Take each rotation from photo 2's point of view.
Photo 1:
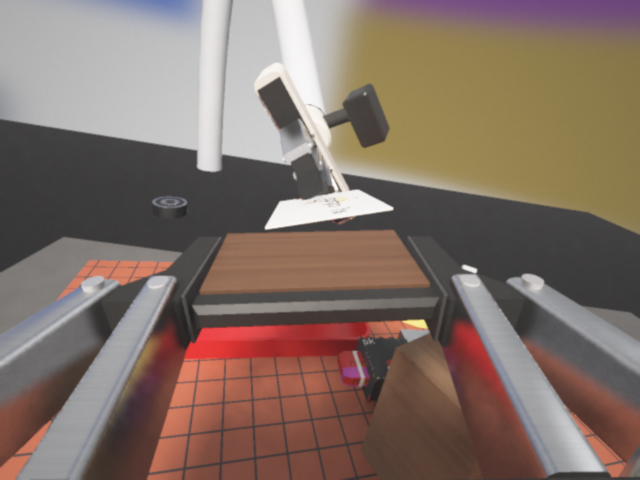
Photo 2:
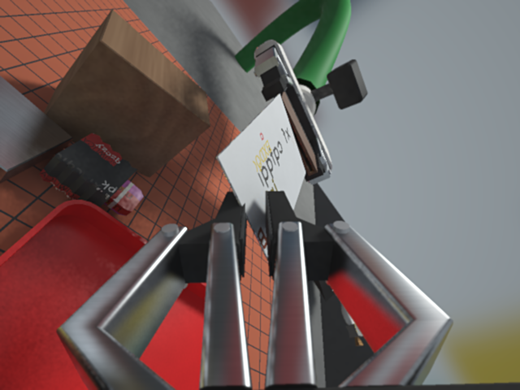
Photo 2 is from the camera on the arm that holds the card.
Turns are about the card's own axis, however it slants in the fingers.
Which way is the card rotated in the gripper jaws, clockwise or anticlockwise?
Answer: anticlockwise
